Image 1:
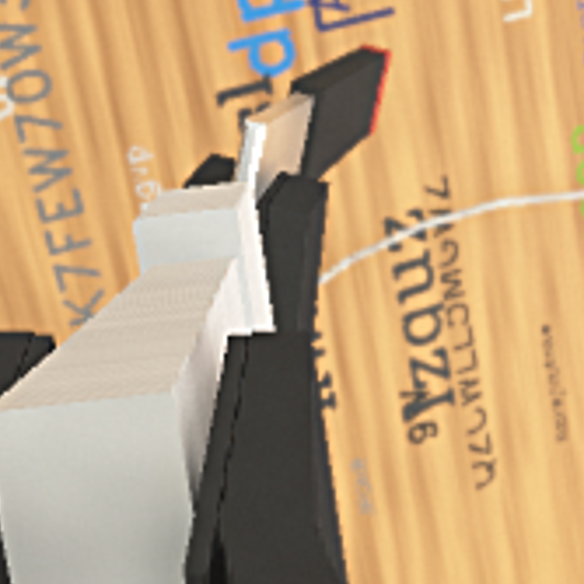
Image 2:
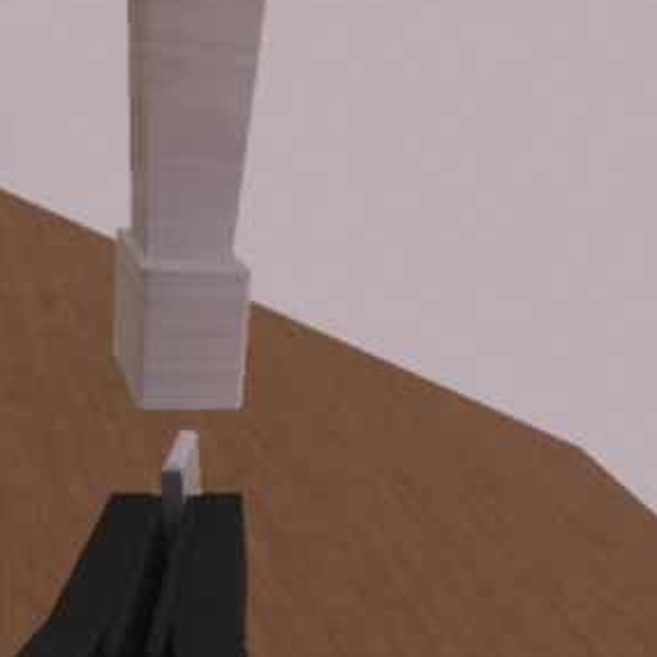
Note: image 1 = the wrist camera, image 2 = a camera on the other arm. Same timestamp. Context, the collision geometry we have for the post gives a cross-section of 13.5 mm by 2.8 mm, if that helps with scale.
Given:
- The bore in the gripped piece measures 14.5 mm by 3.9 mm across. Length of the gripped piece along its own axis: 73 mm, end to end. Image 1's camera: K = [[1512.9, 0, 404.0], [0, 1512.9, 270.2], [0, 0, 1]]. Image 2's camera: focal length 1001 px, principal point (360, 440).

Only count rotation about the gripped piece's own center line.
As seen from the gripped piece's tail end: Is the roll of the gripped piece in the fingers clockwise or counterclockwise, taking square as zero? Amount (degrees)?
Counterclockwise, 7°

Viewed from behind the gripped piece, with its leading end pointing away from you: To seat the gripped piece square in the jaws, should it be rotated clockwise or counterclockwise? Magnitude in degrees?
Clockwise, 7°

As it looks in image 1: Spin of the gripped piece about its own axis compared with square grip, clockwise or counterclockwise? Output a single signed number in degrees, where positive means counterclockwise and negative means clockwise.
7
